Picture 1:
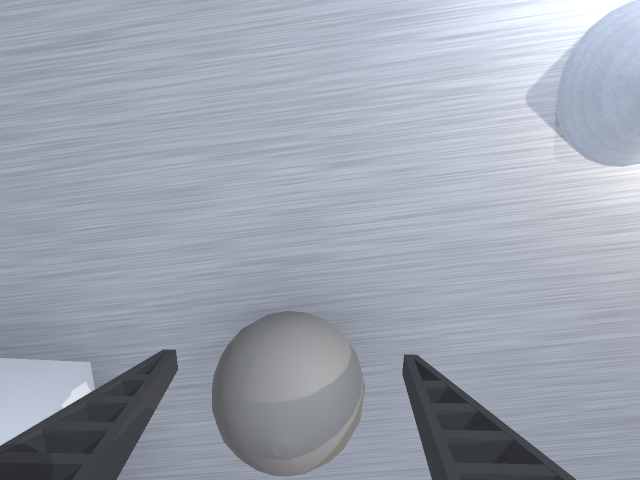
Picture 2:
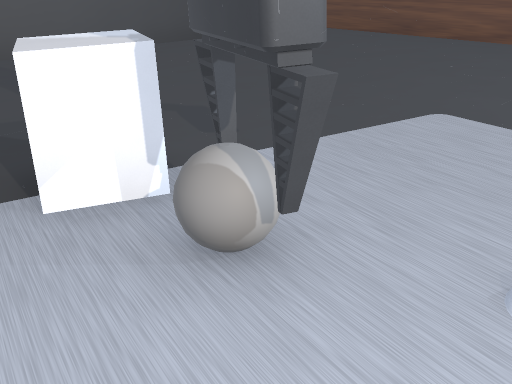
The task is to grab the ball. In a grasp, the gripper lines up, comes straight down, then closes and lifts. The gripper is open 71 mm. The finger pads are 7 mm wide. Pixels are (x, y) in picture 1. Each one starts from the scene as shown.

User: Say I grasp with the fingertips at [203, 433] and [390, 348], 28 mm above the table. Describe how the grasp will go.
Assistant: It's held firmly, and lifts cleanly.

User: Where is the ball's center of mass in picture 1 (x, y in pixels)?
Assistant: [289, 387]

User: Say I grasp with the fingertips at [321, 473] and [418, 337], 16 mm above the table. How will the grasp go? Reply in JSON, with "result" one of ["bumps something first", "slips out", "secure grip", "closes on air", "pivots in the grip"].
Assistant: {"result": "closes on air"}

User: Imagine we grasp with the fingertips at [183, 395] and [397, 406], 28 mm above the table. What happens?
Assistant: It's held firmly, and lifts cleanly.
